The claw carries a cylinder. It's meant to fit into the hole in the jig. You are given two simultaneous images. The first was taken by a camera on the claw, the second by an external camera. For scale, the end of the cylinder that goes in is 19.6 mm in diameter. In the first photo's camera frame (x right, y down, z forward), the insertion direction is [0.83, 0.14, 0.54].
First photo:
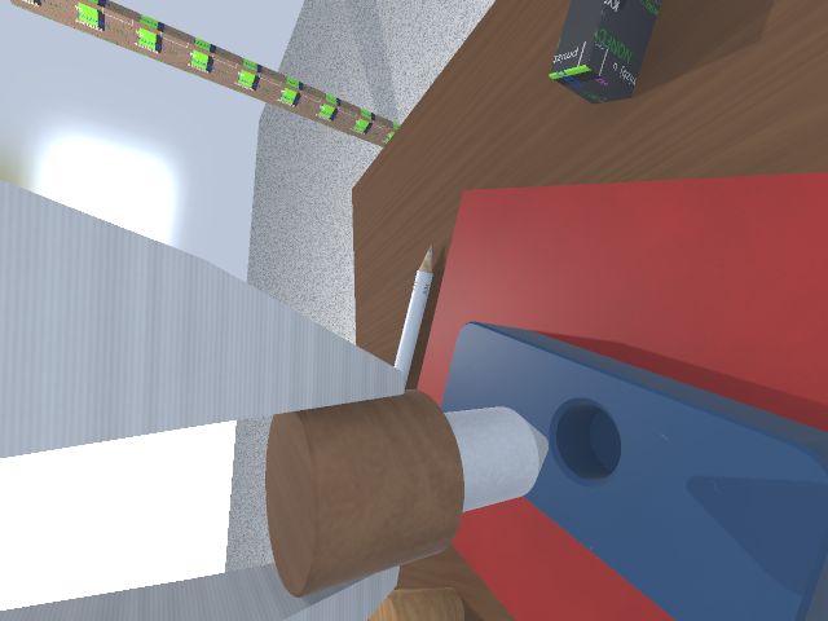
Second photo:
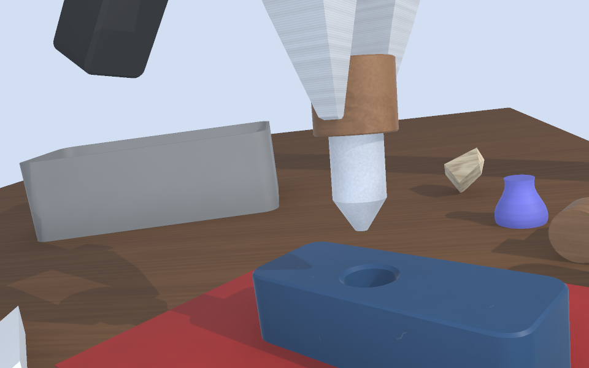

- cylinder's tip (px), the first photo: (541, 444)
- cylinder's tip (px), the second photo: (361, 229)
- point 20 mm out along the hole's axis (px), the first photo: (531, 443)
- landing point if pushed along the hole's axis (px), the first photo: (586, 441)
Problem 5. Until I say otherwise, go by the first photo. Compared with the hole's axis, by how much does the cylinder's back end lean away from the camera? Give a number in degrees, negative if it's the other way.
2
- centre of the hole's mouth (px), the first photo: (583, 441)
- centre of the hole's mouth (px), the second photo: (369, 275)
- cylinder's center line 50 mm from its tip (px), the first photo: (348, 480)
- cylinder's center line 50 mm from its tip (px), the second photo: (353, 91)
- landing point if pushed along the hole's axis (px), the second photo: (366, 274)
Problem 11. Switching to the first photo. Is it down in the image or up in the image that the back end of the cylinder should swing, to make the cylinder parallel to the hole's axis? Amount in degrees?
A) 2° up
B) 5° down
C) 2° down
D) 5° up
D
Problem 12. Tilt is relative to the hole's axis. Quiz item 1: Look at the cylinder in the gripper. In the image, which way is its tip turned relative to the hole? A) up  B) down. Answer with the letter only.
A
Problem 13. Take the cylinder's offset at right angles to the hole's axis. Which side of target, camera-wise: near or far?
Near.
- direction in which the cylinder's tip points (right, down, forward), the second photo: [0.07, 0.99, 0.13]
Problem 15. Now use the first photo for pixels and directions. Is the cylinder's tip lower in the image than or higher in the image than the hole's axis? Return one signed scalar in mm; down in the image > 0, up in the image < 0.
0
